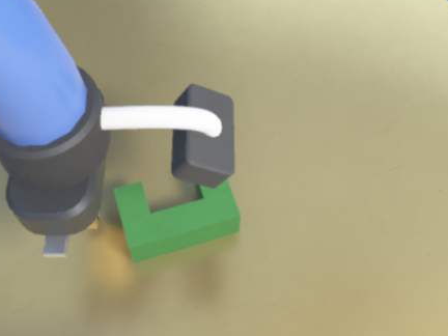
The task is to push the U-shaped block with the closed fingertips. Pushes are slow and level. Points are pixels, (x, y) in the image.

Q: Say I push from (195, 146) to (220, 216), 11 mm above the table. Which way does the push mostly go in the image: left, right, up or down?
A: down

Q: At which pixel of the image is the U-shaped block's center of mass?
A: (179, 215)

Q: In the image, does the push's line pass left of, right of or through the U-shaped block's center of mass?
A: Right of it

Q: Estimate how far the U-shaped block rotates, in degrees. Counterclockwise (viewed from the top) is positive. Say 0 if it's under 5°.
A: -44
